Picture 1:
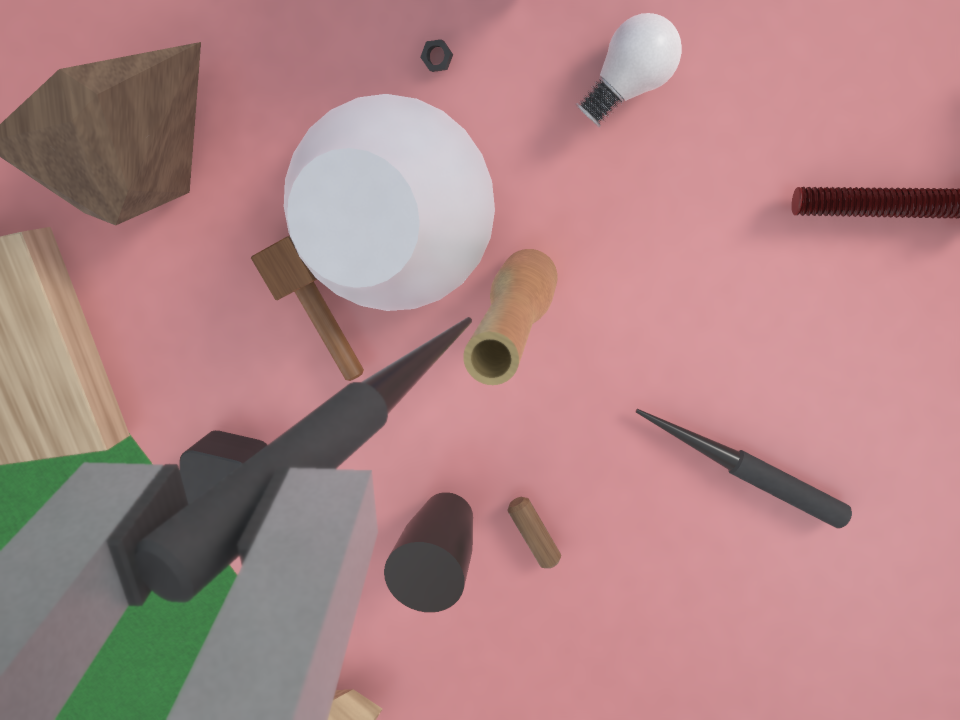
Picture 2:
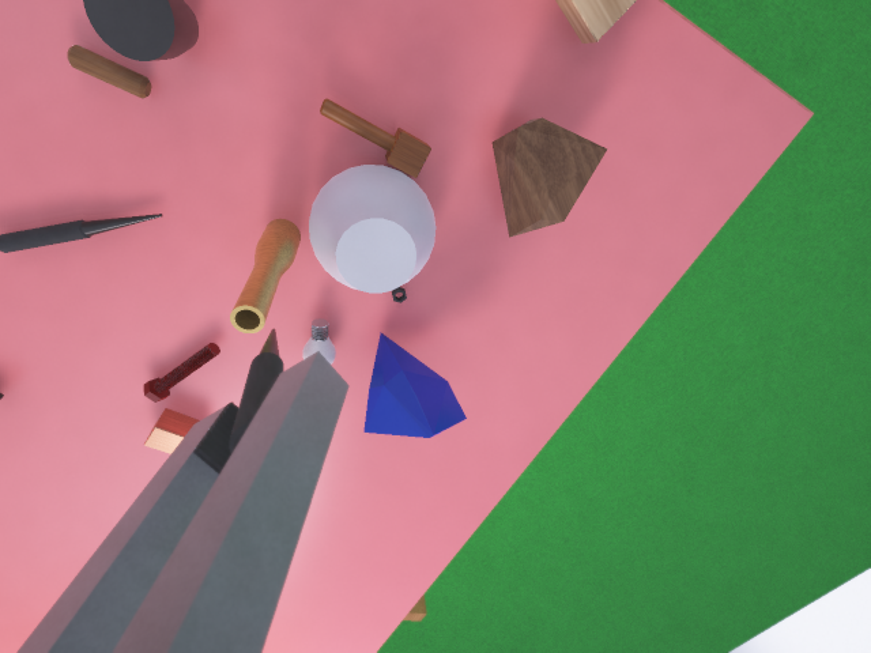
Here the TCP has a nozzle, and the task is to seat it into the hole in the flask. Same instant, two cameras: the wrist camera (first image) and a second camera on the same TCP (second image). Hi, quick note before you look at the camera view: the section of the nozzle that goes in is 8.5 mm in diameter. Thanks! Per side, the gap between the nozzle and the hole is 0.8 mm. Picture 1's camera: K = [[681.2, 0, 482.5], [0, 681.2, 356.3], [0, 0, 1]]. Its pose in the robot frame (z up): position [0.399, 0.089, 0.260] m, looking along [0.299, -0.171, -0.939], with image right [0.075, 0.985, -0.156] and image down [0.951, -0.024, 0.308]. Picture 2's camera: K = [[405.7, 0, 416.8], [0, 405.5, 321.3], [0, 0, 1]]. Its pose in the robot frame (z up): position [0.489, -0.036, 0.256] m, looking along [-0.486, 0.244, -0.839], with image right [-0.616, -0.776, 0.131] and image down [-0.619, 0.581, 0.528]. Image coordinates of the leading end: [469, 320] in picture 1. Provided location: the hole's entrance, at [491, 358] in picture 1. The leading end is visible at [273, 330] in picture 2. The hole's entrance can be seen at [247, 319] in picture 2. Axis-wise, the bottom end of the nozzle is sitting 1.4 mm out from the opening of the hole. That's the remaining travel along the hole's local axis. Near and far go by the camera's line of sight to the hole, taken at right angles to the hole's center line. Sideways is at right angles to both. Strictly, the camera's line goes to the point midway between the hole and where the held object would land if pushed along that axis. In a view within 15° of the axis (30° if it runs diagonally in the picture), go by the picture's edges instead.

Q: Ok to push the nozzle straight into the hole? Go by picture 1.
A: No. Swing the nozzle's back end 11° right and 15° closer to the camera, pivoting on its leading end. Shift the nozzle 9.3 mm right and 6.4 mm farther from the camera. Then slide it straight in.
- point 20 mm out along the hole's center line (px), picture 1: [477, 387]
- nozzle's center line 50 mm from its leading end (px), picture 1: [346, 421]
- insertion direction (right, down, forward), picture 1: [0.16, -0.31, 0.94]
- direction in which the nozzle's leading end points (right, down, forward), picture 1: [0.43, -0.41, 0.80]
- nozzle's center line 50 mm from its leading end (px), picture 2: [266, 373]
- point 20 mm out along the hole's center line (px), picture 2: [236, 347]
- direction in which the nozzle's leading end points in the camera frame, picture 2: [-0.28, -0.25, 0.93]
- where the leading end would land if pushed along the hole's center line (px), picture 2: [274, 328]
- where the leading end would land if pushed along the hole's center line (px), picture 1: [470, 318]
